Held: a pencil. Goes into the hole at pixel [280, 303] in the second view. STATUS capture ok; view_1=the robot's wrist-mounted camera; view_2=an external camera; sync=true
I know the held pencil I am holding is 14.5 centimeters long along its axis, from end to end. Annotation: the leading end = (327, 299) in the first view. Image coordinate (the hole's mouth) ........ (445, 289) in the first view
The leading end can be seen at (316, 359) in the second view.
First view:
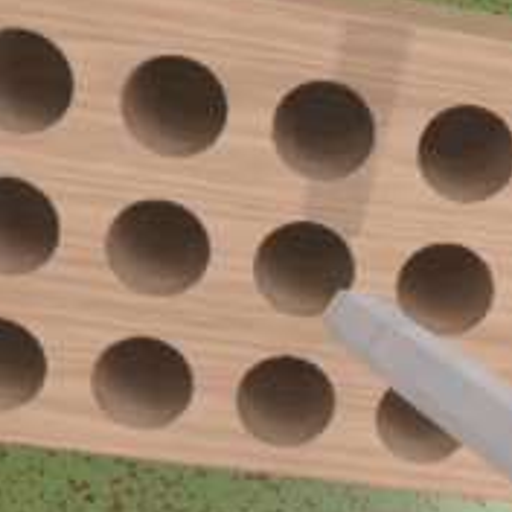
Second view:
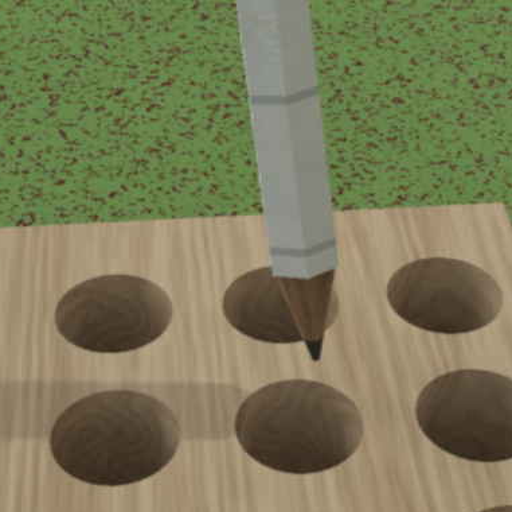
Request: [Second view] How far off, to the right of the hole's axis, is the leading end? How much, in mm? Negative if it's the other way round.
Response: 5.5
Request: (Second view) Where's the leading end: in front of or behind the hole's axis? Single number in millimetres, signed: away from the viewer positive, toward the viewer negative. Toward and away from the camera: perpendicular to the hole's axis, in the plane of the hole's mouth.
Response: -20.7
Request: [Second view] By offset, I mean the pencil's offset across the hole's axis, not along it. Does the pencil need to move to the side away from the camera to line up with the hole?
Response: Yes
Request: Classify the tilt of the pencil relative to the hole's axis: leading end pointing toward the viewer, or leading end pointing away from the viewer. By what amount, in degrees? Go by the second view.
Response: toward, 16.2 deg
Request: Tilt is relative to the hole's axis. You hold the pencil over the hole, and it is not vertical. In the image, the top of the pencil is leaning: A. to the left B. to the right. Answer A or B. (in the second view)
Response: A
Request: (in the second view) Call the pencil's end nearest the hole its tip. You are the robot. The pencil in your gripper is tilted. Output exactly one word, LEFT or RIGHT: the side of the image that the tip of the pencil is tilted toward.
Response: RIGHT
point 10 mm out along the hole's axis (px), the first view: (447, 304)
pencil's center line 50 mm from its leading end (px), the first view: (418, 365)
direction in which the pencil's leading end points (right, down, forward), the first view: [-0.46, -0.23, 0.86]
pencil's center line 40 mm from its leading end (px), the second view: (282, 89)
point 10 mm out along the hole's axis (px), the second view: (281, 253)
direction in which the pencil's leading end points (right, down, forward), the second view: [0.12, 0.94, 0.30]
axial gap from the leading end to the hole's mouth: 8.0 mm
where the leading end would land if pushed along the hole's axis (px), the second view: (314, 400)
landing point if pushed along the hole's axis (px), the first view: (328, 287)
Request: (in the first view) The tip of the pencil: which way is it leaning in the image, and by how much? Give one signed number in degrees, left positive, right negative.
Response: 17.8°
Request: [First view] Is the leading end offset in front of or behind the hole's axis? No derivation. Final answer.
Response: in front
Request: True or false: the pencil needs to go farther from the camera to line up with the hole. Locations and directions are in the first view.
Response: True
